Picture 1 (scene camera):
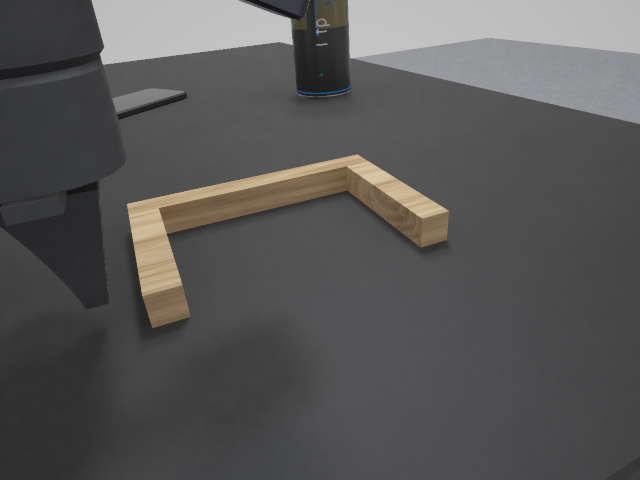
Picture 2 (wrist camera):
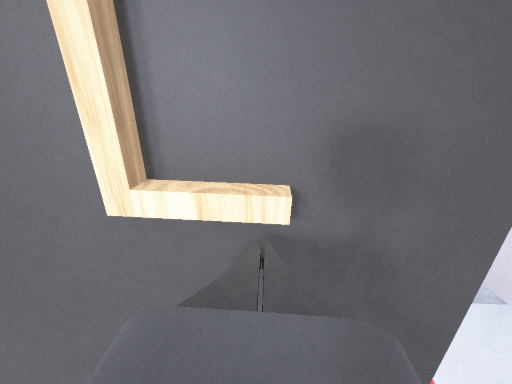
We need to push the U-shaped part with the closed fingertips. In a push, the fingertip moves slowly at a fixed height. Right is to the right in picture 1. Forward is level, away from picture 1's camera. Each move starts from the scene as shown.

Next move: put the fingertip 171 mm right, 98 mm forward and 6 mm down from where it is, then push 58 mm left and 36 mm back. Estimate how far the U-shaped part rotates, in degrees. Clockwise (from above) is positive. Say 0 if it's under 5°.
14

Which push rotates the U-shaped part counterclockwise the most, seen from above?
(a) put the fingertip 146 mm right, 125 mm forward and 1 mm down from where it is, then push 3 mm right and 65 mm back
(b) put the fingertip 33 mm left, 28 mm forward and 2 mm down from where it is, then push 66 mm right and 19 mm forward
(b)

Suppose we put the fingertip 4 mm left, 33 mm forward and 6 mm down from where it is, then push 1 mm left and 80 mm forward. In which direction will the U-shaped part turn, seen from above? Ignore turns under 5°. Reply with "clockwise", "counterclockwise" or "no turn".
clockwise
